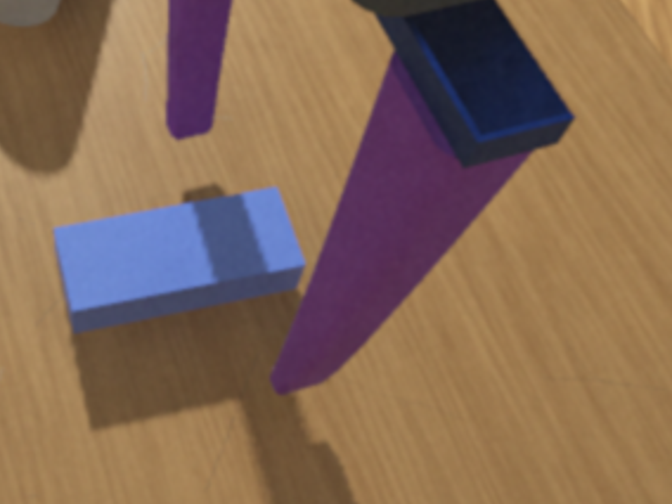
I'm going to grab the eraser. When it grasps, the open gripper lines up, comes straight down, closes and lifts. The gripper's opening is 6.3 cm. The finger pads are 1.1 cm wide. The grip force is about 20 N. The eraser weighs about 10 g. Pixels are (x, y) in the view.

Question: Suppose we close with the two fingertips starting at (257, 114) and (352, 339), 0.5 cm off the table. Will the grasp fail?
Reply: Yes
